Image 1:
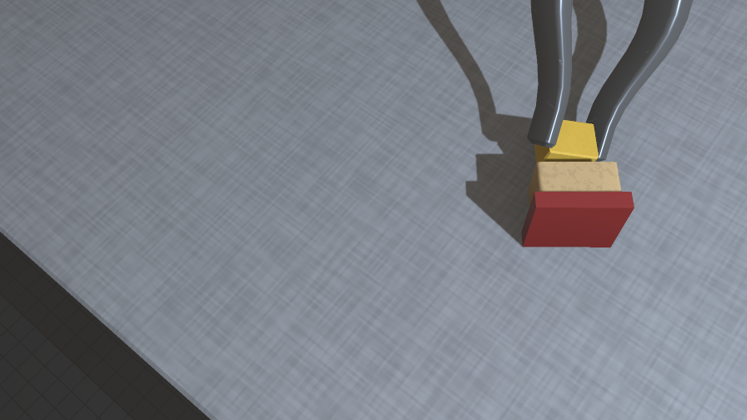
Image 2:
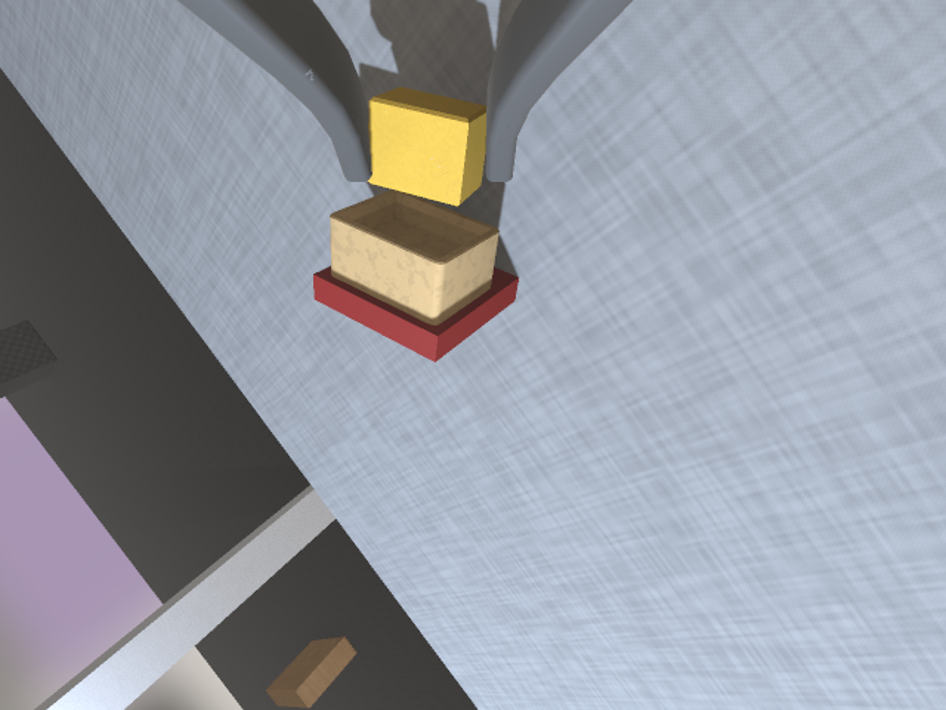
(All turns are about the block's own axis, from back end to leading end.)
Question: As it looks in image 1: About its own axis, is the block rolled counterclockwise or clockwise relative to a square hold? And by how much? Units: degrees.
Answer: 20° counterclockwise
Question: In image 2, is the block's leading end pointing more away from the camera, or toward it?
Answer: away
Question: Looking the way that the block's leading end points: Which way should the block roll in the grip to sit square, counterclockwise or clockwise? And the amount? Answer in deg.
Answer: 20° counterclockwise
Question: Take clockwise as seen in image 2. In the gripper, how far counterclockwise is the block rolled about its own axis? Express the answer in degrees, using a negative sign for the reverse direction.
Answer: -20
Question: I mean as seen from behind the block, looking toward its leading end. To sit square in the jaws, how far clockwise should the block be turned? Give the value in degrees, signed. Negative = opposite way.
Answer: -20
